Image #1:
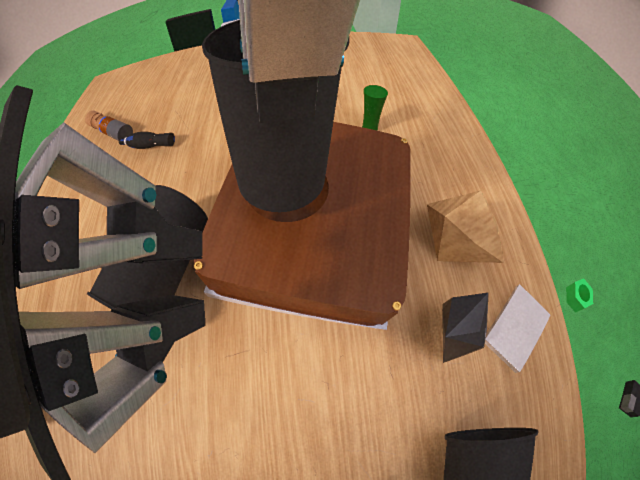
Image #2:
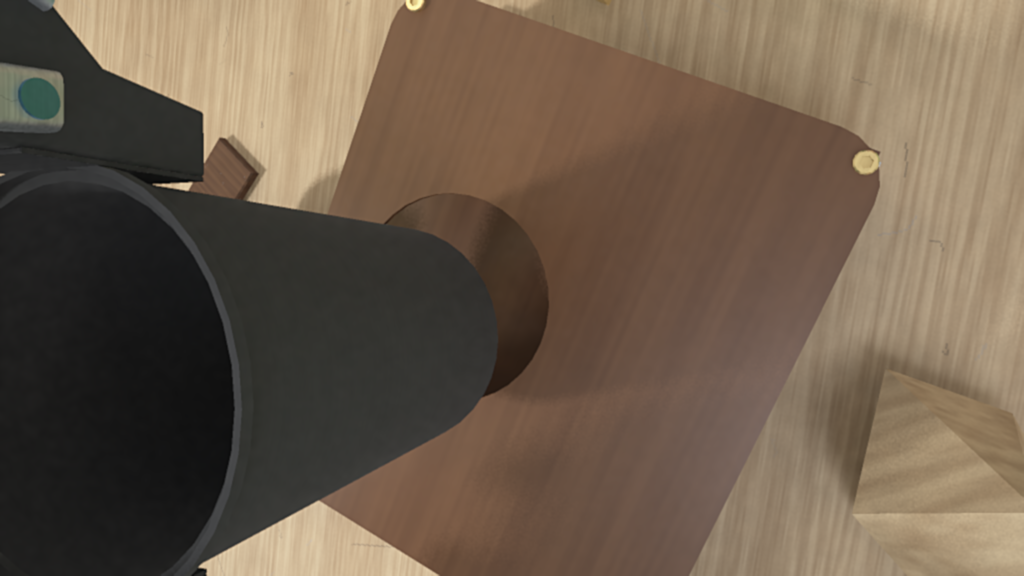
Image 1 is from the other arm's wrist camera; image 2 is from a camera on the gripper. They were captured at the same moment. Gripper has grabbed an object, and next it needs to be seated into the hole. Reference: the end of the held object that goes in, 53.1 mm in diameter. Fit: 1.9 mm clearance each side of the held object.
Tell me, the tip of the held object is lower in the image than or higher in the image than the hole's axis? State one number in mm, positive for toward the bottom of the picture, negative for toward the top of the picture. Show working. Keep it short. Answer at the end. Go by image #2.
Leading end at (398, 335), hole at (448, 298)
Gap along the axis ≈ 20.1 mm
Pushed straight in, it lands at (434, 325)
Its miss has a component of 22.6 px toward the bottom of the picture
Scale that way ≈ 3.66 px/mm
Offset = 22.6 / 3.66 = 6.2 mm
So: 6.2
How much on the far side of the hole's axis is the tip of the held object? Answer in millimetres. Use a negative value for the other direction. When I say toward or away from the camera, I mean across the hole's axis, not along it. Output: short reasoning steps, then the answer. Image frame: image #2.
Image #2: leading end at (398, 335), hole at (448, 298)
Image #1: leading end at (281, 176), hole at (286, 186)
Let g be the gap along the axis, d the offset away from image #2's camera, and s the offset downward in image #2
s ≈ 6.2 mm
In image #2 it looks 14.0 mm out along the axis: 0.43 g + 0.9 d - 0.03 s = 14.0
In image #1 it looks 5.8 mm out along the axis: 0.61 g - 0.3 d - 0.73 s = 5.8
Solving: g = 20.0 mm, d = 6.2 mm
So: 6.2
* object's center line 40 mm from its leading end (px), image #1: (278, 125)
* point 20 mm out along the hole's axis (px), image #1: (286, 166)
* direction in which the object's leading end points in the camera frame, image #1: [-0.07, 0.49, 0.87]
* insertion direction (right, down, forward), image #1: [-0.09, 0.44, 0.89]
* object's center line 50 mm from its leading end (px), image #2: (263, 357)
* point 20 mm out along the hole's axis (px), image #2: (414, 305)
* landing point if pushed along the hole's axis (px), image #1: (282, 195)
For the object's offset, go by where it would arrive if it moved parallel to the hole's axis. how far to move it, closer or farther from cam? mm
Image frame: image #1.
farther, 8.0 mm
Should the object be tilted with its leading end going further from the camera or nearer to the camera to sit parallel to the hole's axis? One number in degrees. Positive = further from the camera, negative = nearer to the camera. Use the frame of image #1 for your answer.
3
